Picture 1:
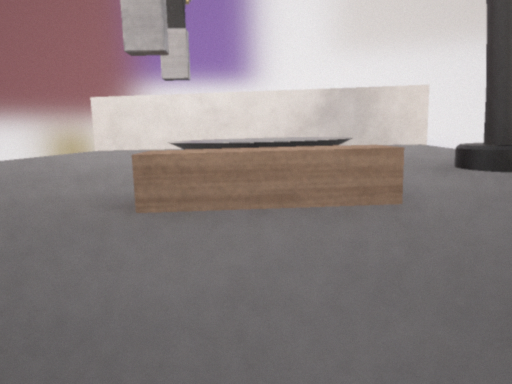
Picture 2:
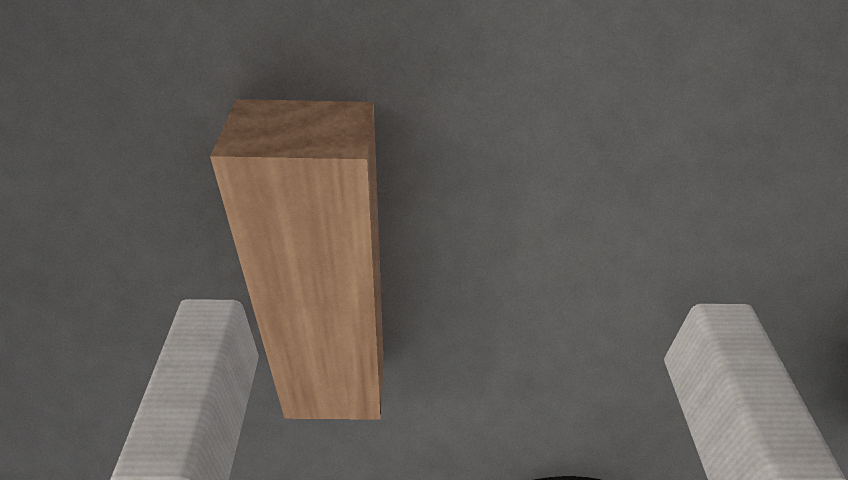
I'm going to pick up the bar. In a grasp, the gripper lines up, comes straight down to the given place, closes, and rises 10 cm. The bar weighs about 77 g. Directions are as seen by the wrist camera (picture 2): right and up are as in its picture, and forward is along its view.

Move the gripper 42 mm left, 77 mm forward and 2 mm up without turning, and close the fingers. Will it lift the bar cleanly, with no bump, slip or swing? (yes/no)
yes
